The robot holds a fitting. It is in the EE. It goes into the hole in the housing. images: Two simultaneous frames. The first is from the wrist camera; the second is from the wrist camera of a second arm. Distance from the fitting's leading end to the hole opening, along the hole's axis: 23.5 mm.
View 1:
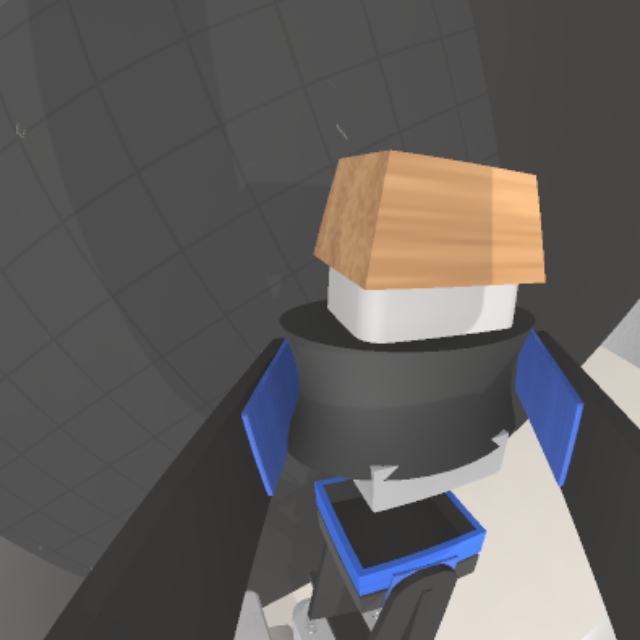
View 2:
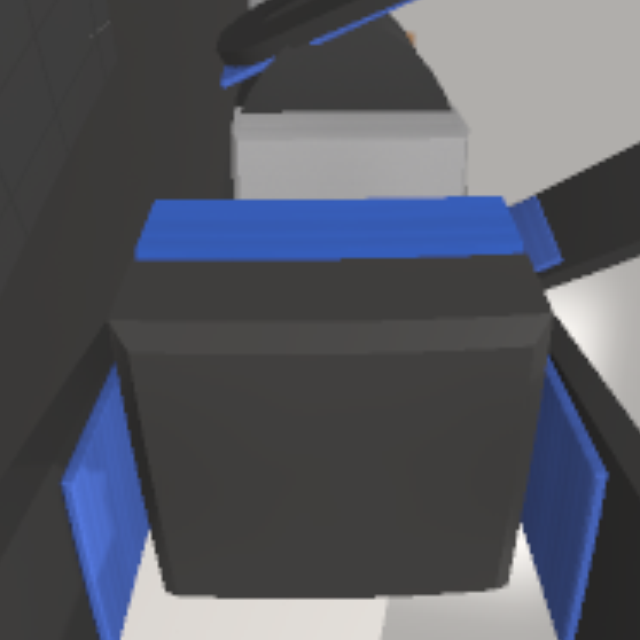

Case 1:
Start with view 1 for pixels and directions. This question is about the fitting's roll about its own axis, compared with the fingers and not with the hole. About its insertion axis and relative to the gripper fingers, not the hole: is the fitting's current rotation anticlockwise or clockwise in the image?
anticlockwise
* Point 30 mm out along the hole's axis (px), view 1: (401, 429)
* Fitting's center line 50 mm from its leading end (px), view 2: (329, 126)
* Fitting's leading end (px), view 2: (350, 242)
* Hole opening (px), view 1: (395, 509)
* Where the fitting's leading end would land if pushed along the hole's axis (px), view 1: (401, 516)
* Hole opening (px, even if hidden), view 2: (331, 341)

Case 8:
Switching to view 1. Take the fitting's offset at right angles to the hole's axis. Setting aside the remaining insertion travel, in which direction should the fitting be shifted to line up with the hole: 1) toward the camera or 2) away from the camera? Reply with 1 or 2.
2

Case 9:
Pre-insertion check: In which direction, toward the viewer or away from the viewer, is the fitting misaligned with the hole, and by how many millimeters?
Toward the viewer, 2 mm
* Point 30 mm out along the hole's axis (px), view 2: (329, 219)

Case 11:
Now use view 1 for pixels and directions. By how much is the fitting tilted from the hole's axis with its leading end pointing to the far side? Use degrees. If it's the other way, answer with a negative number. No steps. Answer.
-4

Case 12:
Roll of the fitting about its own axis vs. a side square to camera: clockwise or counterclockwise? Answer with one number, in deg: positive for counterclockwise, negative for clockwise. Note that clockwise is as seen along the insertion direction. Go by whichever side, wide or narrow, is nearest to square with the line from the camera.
31

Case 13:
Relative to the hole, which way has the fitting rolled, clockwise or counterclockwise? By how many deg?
Counterclockwise, 1°
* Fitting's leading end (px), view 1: (406, 456)
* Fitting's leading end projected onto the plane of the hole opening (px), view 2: (357, 343)
